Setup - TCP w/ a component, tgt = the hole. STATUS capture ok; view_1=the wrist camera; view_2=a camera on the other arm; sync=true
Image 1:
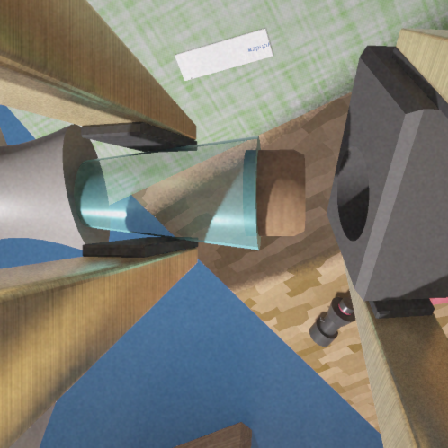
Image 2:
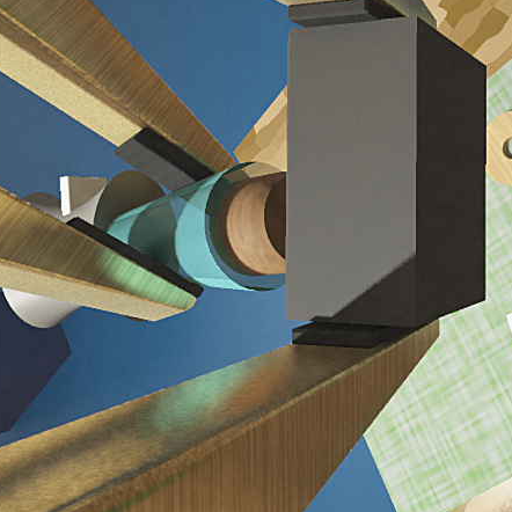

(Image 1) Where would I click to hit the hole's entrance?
(351, 193)
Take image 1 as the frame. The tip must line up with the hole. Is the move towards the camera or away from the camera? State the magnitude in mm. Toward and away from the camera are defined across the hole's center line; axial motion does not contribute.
towards, 4.2 mm
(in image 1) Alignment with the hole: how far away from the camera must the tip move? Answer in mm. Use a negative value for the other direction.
-4.2
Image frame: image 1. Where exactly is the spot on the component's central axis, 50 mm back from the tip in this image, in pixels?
(98, 193)
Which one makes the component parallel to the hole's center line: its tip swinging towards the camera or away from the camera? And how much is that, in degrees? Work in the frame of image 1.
away, 11°
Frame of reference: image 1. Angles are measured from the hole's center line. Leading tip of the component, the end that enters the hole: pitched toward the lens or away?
Toward the lens
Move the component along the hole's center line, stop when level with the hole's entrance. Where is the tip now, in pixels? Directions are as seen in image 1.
(345, 192)
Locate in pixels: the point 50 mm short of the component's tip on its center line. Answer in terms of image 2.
(144, 244)
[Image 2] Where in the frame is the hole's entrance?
(335, 208)
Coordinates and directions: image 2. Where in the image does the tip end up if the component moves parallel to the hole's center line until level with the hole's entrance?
(345, 220)
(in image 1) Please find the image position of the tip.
(304, 192)
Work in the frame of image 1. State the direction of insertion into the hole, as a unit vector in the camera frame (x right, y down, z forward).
[0.99, -0.01, 0.15]
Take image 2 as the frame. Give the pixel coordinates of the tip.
(300, 220)
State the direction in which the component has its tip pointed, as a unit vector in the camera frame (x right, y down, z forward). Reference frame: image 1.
[1.00, 0.00, -0.05]
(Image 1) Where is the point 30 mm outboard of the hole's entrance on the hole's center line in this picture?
(222, 194)
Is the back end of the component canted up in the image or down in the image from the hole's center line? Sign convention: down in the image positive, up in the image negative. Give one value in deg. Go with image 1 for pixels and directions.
0
